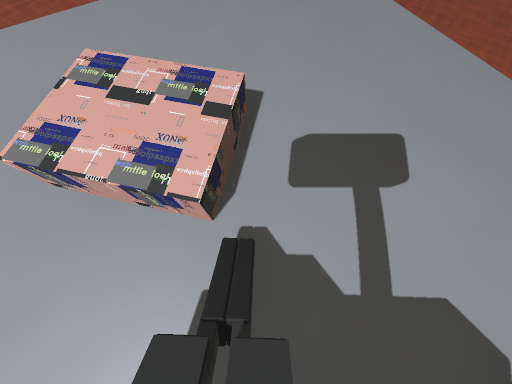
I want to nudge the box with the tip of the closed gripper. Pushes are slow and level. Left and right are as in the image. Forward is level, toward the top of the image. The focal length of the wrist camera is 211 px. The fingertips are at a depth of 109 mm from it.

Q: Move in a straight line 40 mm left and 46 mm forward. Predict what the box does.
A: It slides along with almost no turn.

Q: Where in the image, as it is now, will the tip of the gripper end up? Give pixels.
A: [175, 170]

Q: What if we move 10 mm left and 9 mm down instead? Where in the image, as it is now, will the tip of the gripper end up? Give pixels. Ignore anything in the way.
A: [222, 251]

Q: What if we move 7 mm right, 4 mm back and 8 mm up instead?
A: [251, 255]

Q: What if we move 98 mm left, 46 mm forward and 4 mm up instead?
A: [73, 167]

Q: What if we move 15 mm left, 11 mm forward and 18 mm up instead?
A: [202, 218]

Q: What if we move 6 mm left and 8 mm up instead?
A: [224, 246]
